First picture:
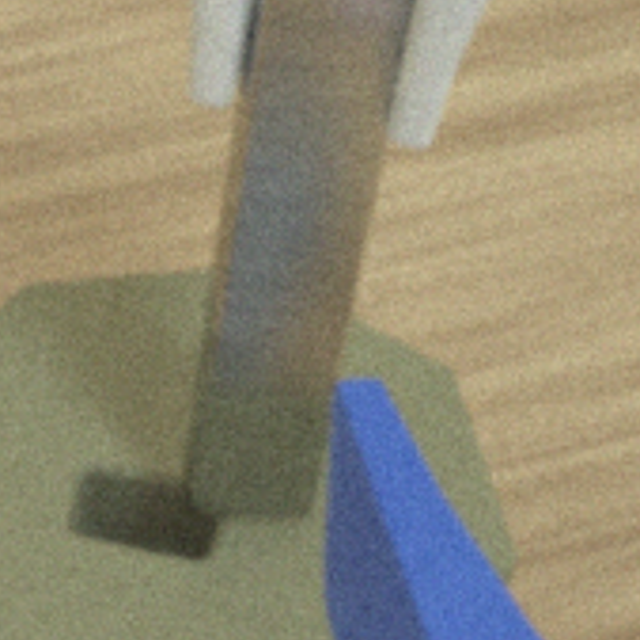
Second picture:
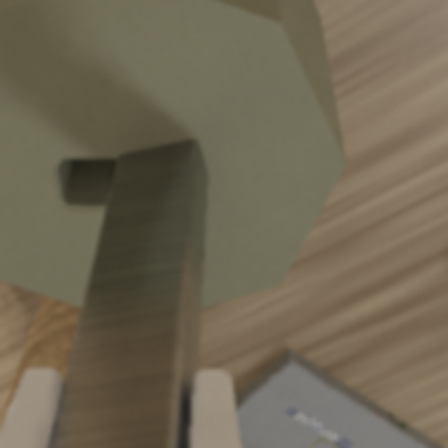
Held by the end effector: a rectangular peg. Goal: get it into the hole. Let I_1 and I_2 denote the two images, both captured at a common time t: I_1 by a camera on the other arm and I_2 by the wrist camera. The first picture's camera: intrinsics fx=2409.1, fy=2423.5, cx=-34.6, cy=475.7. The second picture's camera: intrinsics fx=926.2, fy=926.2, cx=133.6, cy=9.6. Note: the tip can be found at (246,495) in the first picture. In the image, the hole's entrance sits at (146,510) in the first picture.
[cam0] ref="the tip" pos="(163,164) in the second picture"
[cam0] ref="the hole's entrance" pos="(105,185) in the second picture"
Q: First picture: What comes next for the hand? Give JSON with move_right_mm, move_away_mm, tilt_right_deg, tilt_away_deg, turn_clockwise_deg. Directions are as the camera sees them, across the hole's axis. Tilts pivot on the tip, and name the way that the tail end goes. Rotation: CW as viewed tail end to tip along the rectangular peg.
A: {"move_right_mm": -11.4, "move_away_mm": -3.8, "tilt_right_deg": -1, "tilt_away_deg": -6, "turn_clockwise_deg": 13}
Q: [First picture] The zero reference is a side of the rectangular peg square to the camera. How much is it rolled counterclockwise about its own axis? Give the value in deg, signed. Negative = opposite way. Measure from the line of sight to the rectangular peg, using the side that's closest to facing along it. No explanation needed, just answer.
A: 10
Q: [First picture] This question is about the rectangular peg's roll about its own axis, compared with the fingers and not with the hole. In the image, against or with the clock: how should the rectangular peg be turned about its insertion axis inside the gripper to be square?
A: with the clock
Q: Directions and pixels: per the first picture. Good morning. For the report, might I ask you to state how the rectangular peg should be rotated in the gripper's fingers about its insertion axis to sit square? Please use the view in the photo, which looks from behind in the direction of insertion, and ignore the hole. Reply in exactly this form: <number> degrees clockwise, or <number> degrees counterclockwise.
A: 13 degrees clockwise
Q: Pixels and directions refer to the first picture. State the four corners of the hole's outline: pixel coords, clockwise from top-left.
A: (85,463), (226,492), (208,559), (64,528)
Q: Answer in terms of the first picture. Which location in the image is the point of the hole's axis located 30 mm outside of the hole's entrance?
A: (164,333)
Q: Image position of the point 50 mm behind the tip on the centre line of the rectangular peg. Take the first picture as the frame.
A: (306,151)
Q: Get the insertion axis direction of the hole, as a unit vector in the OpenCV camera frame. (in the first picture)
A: [-0.01, 0.64, 0.76]
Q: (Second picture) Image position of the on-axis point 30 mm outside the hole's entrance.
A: (79,301)
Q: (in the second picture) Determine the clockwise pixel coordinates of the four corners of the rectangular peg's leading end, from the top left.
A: (122,156), (194,140), (204,173), (132,188)
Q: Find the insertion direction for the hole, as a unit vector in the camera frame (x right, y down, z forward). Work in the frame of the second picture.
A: [0.10, -0.42, 0.90]
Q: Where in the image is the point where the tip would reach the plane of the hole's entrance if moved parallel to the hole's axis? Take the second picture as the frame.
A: (163,162)
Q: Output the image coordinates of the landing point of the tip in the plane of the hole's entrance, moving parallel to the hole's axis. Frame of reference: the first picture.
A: (245,498)
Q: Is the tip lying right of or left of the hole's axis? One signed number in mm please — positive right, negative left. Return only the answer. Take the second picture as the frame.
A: 9.6
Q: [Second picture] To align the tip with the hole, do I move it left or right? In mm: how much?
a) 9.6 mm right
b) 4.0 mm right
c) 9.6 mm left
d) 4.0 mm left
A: c
